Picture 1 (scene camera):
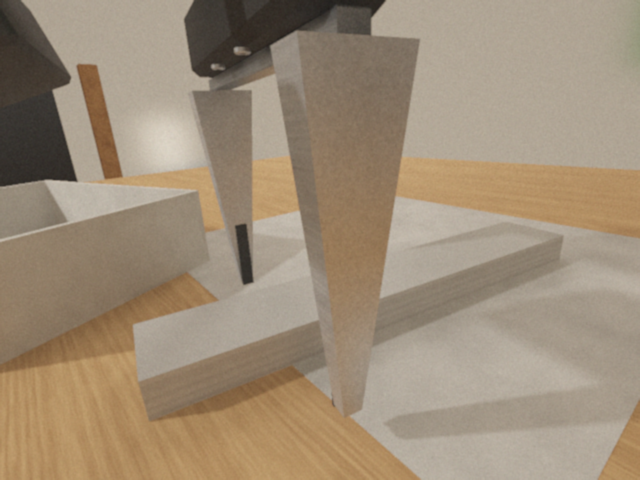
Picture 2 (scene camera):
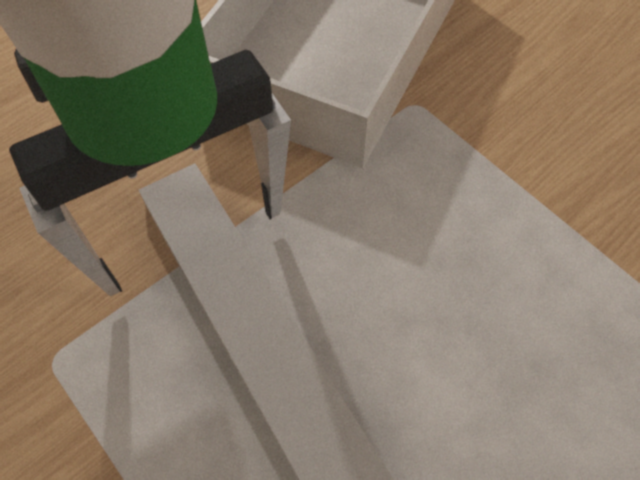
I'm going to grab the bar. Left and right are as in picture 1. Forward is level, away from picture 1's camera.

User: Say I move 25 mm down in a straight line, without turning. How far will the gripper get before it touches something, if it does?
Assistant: About 12 mm
